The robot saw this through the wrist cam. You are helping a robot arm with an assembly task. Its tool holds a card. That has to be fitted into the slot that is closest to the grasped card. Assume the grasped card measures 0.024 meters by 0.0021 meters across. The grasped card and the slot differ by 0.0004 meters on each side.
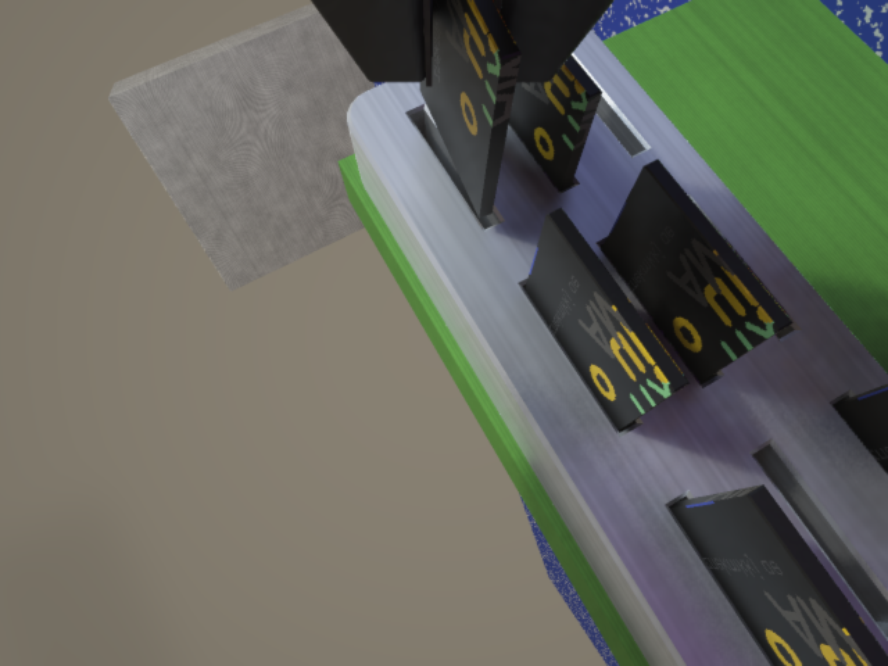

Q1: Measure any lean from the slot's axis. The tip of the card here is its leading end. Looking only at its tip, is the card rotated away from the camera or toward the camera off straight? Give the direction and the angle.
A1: Away from the camera, 4°
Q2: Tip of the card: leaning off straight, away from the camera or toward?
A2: Away
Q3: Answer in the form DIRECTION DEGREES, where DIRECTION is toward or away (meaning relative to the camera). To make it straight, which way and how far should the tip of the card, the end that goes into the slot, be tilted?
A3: toward 4
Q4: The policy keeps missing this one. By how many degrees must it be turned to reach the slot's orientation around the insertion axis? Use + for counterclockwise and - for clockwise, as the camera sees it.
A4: 7°
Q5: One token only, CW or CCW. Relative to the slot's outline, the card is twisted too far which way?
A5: CW
